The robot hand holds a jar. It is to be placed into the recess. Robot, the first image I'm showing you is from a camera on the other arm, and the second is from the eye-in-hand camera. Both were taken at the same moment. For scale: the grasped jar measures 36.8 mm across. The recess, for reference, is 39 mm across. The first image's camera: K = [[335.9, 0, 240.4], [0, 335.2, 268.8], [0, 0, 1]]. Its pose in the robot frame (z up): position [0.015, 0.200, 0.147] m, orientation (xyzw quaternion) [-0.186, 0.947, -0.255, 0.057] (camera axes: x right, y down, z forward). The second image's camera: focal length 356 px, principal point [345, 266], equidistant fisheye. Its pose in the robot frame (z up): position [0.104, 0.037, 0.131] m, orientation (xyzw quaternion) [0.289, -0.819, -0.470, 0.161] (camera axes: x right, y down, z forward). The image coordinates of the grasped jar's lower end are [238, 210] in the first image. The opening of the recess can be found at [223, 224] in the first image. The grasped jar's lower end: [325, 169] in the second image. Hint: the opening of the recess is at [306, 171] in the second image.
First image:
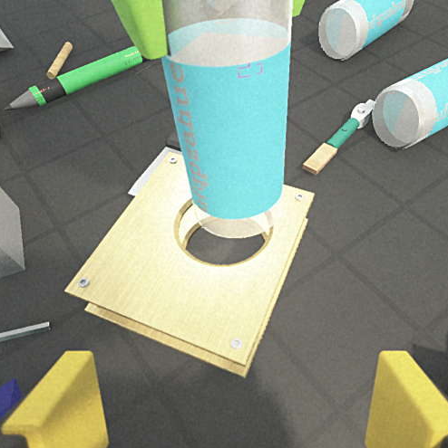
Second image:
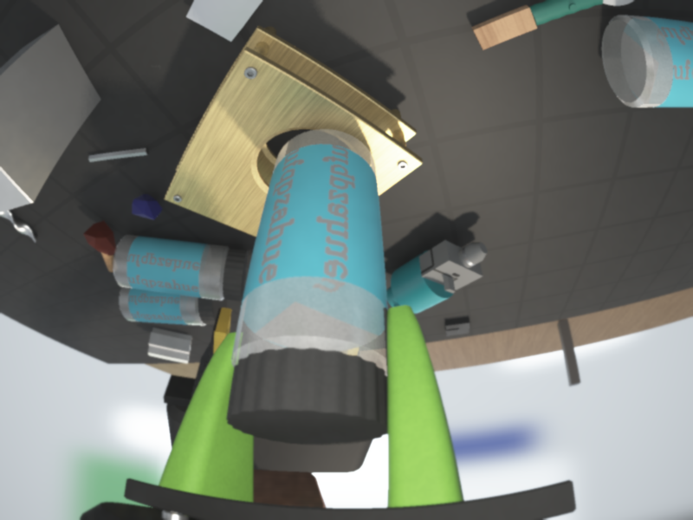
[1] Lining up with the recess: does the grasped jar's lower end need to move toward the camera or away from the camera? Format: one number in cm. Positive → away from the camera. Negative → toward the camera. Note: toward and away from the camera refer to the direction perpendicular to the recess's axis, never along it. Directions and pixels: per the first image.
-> -0.5
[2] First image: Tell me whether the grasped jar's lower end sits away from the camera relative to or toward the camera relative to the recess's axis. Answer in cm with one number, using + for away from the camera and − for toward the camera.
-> 0.5
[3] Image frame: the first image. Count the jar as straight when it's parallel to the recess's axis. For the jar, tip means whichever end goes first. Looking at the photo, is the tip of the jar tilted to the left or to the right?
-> To the right.
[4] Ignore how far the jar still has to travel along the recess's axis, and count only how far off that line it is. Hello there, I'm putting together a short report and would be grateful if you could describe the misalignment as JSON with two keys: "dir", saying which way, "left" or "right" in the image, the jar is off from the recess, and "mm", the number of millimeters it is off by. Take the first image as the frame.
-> {"dir": "right", "mm": 7}
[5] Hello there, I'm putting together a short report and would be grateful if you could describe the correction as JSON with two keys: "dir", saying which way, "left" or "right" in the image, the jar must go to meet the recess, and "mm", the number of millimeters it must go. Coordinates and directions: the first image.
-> {"dir": "left", "mm": 7}
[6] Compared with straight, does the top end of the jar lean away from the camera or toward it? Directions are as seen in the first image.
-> away
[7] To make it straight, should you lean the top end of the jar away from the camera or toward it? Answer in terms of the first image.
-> toward
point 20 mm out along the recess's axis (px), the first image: [220, 191]
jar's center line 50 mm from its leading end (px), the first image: [228, 88]
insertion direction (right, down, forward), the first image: [0.01, 0.50, 0.86]
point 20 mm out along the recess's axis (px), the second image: [302, 212]
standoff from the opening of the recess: 0.3 cm
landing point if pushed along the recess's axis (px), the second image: [326, 165]
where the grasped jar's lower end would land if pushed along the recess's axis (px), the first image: [238, 214]
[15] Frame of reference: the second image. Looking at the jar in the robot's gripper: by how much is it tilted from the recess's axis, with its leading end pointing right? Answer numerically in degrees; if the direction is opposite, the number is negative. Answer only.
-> 1
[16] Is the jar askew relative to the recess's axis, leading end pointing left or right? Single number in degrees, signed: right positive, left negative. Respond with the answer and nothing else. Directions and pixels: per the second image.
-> 1
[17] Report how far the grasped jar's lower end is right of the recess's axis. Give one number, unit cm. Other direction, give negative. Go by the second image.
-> 0.7
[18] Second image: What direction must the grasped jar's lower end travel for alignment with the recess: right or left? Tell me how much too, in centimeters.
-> left, 0.7 cm
